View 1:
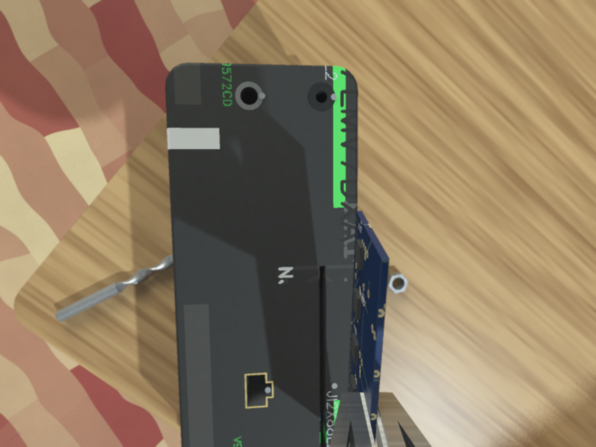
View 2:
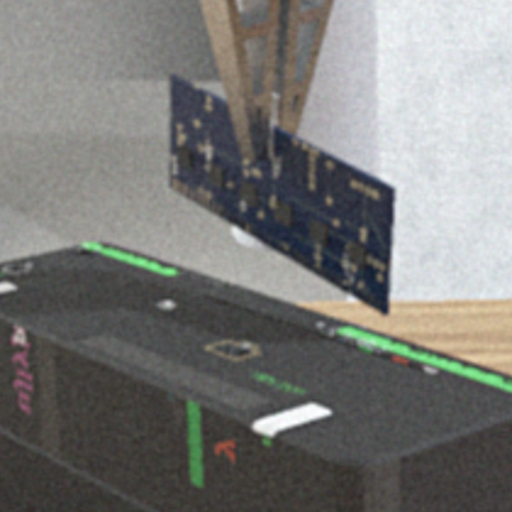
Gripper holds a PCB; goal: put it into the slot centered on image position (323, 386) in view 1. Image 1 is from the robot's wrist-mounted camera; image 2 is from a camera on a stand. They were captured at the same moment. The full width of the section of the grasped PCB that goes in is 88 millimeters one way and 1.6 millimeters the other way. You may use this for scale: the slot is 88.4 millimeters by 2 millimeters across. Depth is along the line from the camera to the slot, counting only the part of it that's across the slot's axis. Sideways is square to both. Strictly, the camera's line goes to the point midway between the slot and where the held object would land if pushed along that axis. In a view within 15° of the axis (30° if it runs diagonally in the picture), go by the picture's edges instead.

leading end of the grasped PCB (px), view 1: [352, 344]
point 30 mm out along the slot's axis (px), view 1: [339, 443]
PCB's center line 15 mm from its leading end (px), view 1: [359, 377]
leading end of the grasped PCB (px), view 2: [271, 247]
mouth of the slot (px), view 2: [308, 329]
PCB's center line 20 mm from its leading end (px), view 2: [273, 178]
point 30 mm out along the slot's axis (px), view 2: [304, 213]
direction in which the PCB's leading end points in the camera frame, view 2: [0.02, 0.91, 0.42]
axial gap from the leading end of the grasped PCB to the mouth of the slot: 1.6 cm
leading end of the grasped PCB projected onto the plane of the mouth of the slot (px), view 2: [273, 304]
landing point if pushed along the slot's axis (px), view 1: [342, 326]

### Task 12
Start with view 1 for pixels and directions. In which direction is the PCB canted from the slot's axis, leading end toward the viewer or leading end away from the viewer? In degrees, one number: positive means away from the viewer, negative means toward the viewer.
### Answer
-9

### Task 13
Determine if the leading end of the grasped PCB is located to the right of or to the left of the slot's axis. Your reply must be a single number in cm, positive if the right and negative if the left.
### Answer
1.4

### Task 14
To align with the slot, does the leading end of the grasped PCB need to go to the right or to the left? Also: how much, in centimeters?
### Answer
left, 1.4 cm

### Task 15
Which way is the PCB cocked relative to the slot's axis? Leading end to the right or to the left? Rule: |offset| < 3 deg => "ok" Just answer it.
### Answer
right

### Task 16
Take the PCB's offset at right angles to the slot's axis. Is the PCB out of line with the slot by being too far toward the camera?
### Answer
Yes

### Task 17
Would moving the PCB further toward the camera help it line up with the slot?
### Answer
No
